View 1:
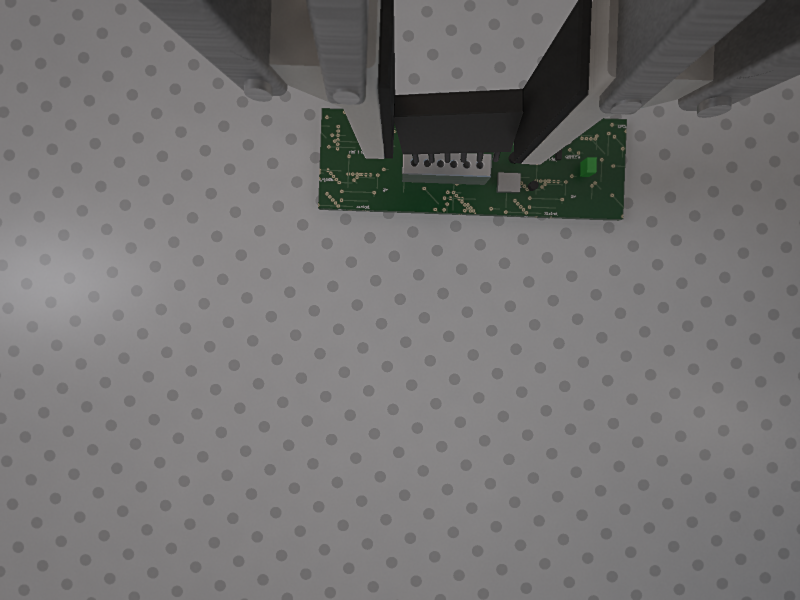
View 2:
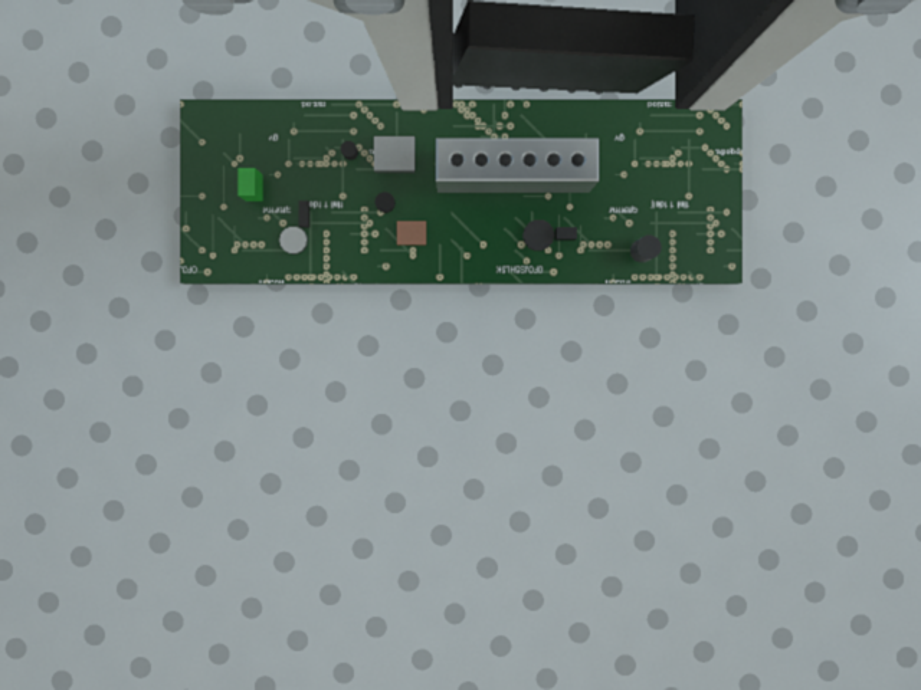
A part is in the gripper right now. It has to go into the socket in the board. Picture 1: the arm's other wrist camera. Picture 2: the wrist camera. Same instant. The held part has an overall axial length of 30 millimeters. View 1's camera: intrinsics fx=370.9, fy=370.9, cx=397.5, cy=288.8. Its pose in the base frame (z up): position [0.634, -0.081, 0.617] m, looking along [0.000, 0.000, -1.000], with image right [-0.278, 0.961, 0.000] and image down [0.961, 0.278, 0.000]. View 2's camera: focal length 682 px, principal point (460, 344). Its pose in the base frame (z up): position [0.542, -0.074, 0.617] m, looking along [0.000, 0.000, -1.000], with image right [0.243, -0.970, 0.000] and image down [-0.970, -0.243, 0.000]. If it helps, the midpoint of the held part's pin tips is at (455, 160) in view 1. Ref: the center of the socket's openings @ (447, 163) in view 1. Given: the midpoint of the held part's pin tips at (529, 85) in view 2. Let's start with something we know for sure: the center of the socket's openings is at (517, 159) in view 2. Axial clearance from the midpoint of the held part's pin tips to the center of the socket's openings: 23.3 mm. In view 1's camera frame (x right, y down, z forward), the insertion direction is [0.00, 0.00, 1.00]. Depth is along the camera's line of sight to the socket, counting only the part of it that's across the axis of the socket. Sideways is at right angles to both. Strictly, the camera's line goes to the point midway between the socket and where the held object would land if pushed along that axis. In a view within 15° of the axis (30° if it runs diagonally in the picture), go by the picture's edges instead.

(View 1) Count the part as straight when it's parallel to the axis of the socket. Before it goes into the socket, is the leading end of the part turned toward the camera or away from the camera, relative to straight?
toward

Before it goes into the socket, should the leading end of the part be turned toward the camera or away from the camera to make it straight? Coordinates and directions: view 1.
away

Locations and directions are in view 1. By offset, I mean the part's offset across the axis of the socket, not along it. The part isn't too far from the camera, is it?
No, it isn't.

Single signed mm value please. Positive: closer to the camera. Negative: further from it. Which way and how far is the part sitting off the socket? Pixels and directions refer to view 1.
6.3

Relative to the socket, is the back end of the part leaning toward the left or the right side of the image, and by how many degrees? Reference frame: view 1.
Toward the left side, 10 degrees
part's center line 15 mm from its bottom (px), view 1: (456, 135)
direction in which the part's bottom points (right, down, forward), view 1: [0.14, 0.13, 0.98]
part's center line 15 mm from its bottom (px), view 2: (553, 61)
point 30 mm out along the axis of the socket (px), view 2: (532, 110)
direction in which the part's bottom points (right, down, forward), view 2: [-0.14, -0.13, 0.98]
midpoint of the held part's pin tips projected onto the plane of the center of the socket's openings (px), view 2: (518, 127)
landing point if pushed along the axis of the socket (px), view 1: (446, 181)

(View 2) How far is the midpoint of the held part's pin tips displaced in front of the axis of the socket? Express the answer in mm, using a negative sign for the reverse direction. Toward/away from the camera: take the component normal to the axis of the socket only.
-6.5

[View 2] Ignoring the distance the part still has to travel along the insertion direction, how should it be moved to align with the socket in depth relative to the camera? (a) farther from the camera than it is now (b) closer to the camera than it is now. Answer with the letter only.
b
